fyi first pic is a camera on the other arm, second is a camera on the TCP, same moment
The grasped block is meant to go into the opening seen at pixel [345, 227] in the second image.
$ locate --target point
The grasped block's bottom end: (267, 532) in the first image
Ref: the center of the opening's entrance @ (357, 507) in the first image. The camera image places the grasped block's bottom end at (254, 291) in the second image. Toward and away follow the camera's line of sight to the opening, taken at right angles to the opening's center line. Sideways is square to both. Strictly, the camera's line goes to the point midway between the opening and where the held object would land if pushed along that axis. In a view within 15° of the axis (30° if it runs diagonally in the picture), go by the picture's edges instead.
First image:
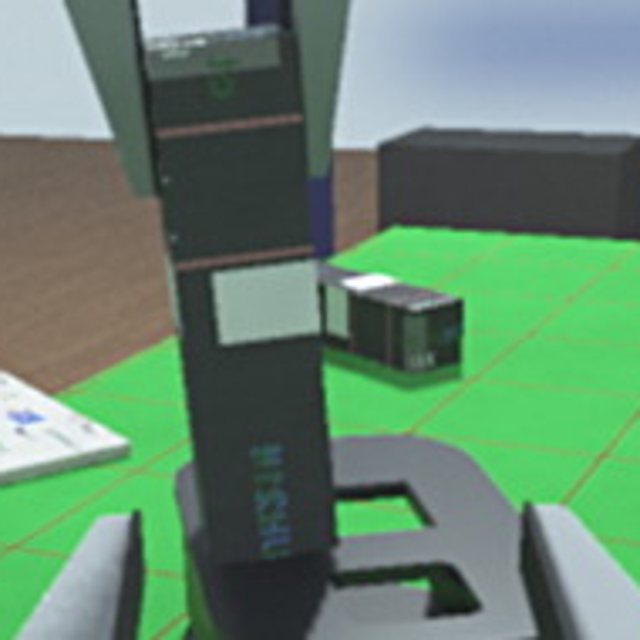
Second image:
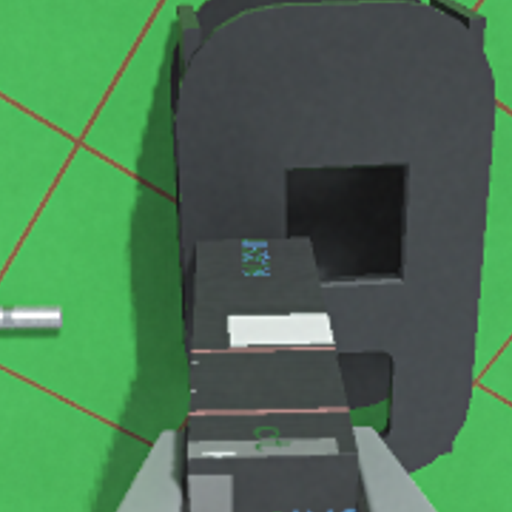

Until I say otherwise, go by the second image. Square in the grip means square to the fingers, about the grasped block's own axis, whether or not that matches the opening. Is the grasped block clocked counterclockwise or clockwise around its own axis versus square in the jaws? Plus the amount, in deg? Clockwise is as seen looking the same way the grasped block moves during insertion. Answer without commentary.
0°
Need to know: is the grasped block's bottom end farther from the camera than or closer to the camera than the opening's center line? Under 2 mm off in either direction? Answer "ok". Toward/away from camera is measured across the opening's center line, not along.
farther
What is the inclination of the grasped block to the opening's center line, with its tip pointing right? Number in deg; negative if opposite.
4
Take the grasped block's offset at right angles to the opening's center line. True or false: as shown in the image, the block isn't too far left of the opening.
False
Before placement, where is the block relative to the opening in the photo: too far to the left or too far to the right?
It's too far to the left.
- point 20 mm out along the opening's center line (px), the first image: (355, 396)
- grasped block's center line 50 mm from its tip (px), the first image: (234, 229)
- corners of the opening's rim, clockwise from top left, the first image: (285, 491), (403, 481), (433, 525), (306, 536)
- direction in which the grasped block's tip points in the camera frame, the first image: [0.09, 0.92, 0.37]
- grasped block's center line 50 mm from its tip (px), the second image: (264, 419)
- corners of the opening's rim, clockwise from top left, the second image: (286, 172), (405, 166), (400, 279), (287, 285)
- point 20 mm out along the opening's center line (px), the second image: (365, 265)
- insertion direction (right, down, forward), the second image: [-0.09, -0.47, 0.88]
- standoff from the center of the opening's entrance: 1.4 mm
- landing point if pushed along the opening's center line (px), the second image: (253, 288)
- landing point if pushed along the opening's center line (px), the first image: (267, 540)
